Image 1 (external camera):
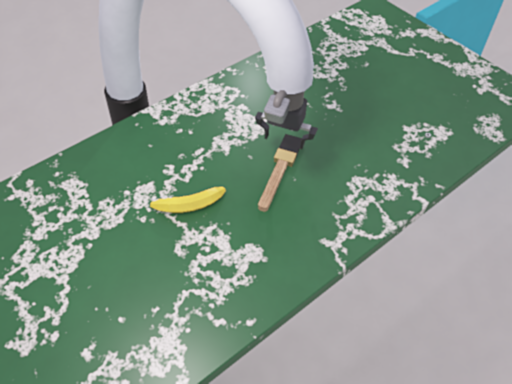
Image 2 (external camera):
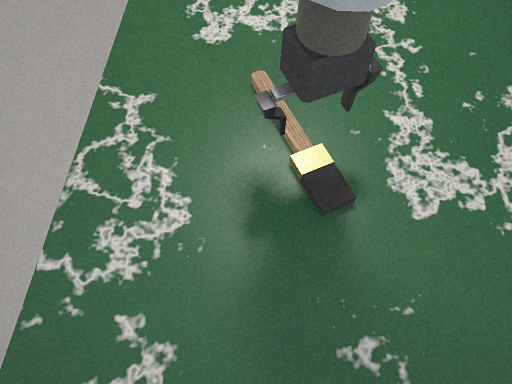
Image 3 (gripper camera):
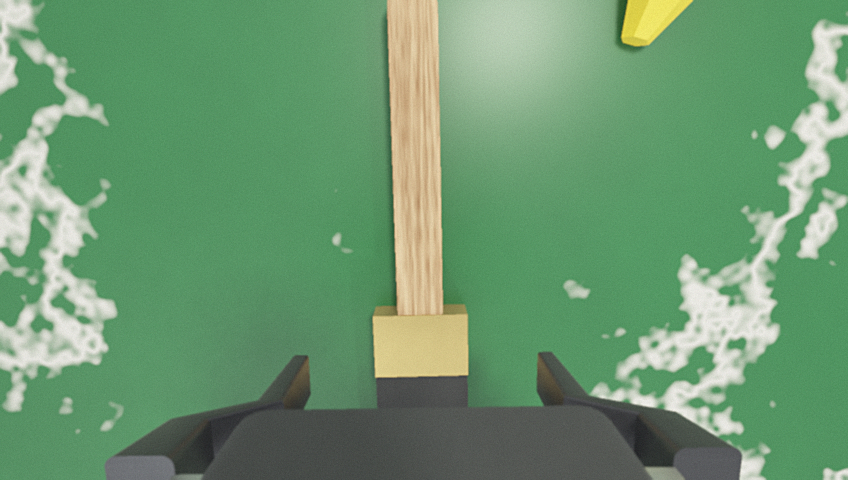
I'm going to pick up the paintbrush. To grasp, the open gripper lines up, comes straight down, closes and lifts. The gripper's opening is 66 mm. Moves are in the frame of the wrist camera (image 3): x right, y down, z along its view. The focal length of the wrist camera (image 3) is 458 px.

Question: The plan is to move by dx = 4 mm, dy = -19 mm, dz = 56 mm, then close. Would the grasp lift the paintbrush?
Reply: Yes.

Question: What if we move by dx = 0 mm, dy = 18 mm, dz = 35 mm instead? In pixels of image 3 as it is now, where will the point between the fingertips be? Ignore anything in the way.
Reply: (423, 396)

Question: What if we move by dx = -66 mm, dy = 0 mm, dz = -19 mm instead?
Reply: (159, 396)
